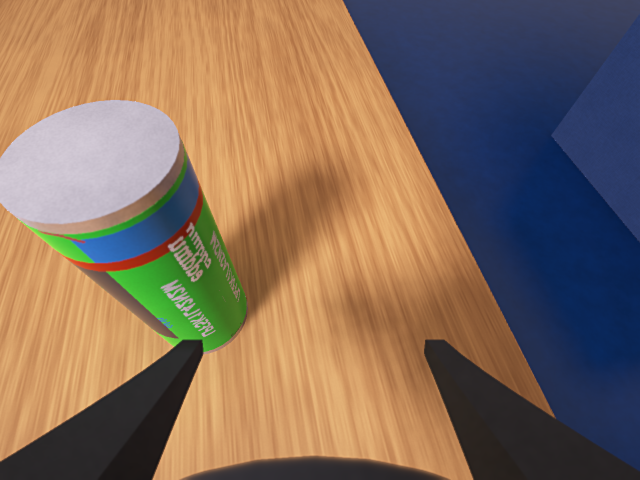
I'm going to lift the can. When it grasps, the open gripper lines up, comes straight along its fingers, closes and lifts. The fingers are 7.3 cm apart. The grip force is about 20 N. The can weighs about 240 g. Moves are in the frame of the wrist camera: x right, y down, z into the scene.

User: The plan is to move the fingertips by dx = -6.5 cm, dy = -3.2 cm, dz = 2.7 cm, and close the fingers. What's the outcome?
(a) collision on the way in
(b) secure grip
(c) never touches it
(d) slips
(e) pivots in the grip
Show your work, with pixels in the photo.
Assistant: Open fingertips: (64, 247) and (245, 248)
Their height above the table: 8.9 cm
Way in: clear.
The fingers overlap it by 2.8 cm from their tips.
Width at the pads: 5.1 cm
Once gripped, the pads press on it about 10° from head-on.
Weight: about 240 g
Center of mass: (168, 260)
The pads can hold that.
Answer: b
